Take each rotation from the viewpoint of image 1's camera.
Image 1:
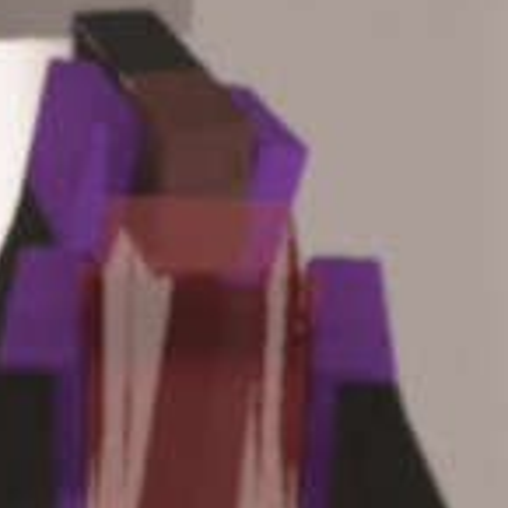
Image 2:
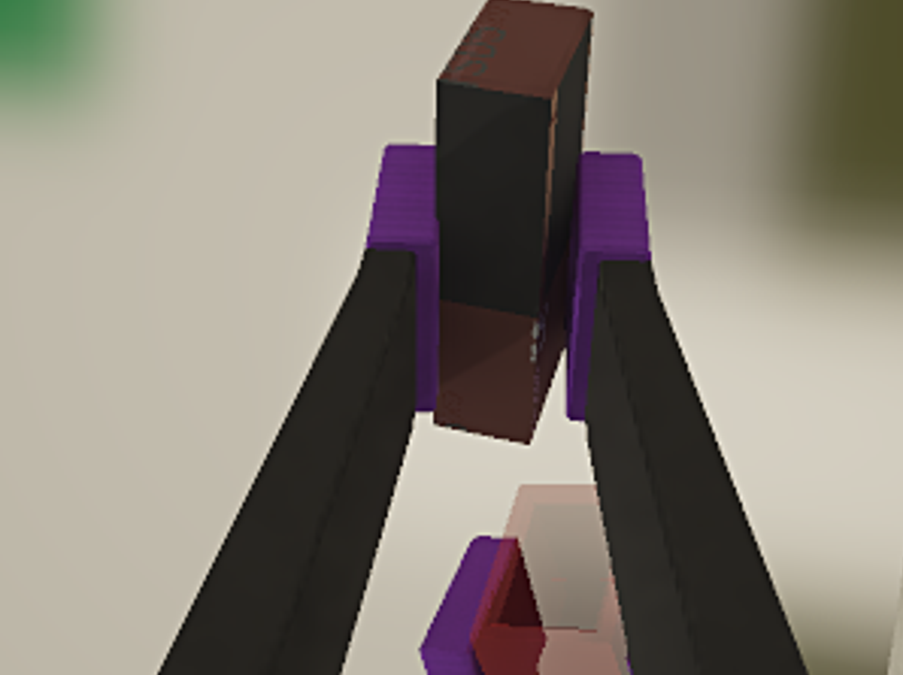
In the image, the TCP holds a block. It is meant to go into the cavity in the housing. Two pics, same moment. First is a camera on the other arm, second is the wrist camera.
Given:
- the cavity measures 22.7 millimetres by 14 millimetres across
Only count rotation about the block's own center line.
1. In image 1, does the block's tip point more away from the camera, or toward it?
Toward
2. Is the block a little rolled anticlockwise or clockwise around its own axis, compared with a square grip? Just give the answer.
Anticlockwise
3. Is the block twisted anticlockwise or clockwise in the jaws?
Anticlockwise
